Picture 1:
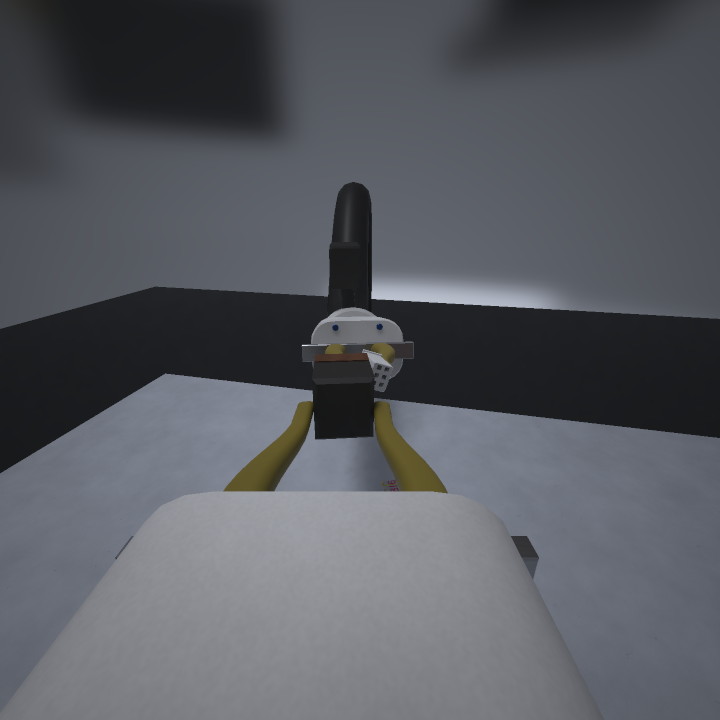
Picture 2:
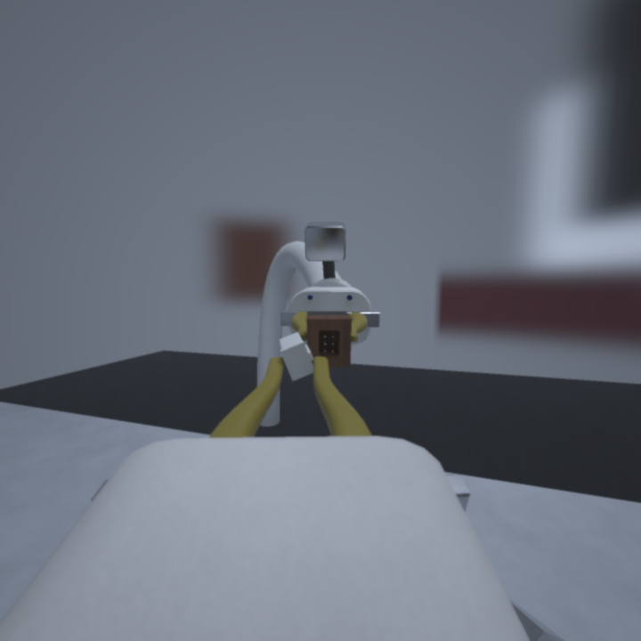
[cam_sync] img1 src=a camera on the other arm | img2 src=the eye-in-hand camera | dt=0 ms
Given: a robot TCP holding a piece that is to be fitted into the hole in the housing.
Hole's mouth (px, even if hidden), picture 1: [341, 380]
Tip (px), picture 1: [379, 377]
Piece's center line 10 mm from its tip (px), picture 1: [373, 371]
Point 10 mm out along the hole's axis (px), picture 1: [341, 372]
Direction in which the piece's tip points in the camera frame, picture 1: [0.26, 0.29, -0.92]
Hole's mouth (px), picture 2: [329, 343]
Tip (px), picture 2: [293, 347]
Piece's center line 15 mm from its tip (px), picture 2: [296, 357]
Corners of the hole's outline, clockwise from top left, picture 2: [318, 330], [339, 330], [339, 356], [318, 356]
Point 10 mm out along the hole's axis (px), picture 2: [330, 348]
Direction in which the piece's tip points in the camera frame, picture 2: [-0.20, -0.21, 0.96]
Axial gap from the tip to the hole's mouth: 4 mm
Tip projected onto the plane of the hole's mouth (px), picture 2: [293, 345]
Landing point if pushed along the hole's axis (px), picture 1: [381, 380]
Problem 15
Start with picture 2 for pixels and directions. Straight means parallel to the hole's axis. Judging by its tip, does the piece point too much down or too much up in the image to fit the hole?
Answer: up
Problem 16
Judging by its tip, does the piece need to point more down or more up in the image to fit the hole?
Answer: down
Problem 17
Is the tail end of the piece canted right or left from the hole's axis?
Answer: Right
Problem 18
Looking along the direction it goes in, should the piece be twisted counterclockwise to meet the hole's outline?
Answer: No.
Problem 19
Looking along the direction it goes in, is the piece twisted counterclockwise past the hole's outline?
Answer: Yes.
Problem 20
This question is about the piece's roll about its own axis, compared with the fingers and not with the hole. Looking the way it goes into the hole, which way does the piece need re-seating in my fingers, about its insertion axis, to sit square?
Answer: Clockwise
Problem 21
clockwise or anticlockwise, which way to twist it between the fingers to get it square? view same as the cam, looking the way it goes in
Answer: clockwise
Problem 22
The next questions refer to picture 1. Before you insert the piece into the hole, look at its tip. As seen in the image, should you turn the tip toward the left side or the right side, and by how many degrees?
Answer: The left side, 11 degrees
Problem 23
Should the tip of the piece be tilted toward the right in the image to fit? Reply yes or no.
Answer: no
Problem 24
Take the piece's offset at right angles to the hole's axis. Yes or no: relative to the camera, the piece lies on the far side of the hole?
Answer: Yes
